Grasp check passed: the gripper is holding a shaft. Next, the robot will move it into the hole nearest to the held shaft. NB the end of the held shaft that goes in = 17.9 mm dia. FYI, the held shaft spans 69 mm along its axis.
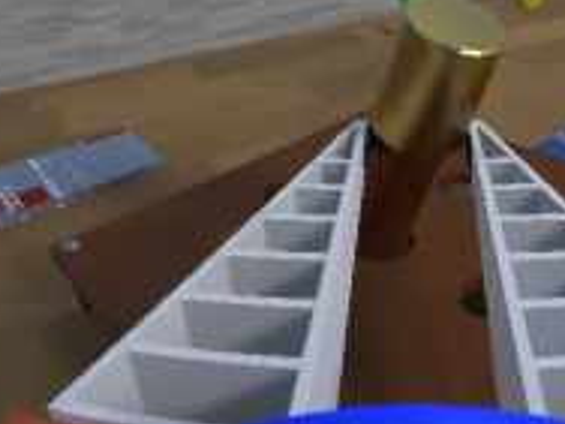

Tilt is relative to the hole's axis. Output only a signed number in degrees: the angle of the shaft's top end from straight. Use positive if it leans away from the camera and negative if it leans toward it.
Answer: -15
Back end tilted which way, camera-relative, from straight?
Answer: Toward the camera.
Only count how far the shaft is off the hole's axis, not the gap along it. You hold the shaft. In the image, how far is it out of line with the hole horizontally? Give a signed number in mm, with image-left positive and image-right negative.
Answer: +1.5 mm
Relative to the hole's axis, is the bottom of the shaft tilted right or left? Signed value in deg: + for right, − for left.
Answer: -16
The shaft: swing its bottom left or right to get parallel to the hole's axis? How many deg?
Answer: 16° right
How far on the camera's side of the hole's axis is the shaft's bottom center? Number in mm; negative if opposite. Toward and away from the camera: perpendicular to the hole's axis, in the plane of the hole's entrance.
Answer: 3.3
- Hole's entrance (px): (382, 241)
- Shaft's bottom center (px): (376, 228)
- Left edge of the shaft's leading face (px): (343, 224)
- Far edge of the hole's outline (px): (381, 222)
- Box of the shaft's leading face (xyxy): [343, 204, 407, 254]
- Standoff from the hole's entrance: 6.6 mm
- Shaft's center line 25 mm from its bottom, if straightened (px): (372, 148)
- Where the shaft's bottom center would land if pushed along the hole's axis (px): (377, 248)
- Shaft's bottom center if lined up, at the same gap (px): (381, 222)
